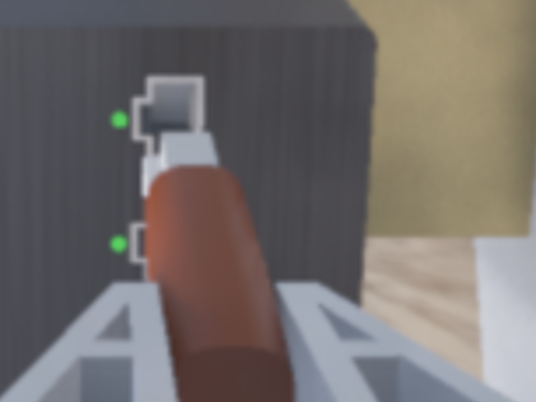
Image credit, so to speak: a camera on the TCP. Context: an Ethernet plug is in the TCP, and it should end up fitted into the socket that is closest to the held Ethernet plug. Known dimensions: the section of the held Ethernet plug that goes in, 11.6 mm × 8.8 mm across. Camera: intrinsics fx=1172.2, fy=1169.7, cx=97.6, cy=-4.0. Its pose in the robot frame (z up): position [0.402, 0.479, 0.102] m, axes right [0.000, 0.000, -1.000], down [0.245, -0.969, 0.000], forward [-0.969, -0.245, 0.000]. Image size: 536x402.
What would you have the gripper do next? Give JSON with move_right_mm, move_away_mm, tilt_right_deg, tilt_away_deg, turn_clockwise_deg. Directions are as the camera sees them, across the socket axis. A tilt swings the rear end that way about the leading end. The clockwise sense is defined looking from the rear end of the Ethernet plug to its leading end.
{"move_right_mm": 0.0, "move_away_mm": 0.0, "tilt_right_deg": 0, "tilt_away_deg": 0, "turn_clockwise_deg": 0}
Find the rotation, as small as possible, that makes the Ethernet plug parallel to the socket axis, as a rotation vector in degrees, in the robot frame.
[0, 0, 0]
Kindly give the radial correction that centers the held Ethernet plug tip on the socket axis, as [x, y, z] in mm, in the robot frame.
[0.0, 0.0, 0.0]
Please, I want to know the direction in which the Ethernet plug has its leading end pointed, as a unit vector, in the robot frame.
[-1.00, 0.00, 0.00]
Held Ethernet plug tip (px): (184, 172)
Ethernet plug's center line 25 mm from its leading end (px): (200, 257)
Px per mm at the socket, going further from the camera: 6.1
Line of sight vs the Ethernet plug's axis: 23°
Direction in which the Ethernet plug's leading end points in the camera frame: [0.00, -0.24, 0.97]
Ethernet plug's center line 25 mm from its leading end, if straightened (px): (199, 257)
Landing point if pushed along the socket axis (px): (174, 119)
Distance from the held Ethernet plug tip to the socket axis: 0.0 mm
